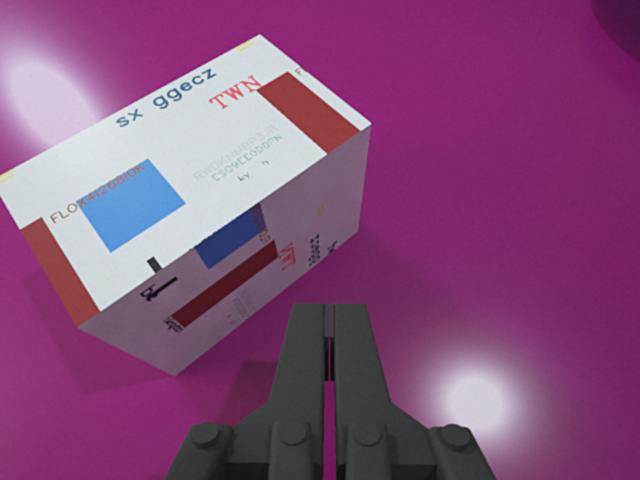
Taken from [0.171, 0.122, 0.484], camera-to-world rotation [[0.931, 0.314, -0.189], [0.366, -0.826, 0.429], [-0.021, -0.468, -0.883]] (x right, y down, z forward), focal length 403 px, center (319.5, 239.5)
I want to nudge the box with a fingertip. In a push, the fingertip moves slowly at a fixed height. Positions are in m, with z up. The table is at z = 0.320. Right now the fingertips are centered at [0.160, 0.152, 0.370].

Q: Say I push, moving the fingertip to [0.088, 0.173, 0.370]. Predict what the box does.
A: It slides, and turns clockwise by about 40° (seen from above).

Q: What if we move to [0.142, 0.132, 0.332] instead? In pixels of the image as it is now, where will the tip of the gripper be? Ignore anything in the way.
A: [263, 389]

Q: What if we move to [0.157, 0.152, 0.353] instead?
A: [321, 336]

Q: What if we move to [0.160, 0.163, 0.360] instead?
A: [341, 303]

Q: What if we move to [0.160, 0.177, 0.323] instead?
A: [350, 301]

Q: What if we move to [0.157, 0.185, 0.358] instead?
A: [355, 245]

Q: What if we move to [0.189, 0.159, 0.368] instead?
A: [433, 341]

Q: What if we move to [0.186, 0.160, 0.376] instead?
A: [430, 325]

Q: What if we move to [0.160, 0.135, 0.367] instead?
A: [307, 385]
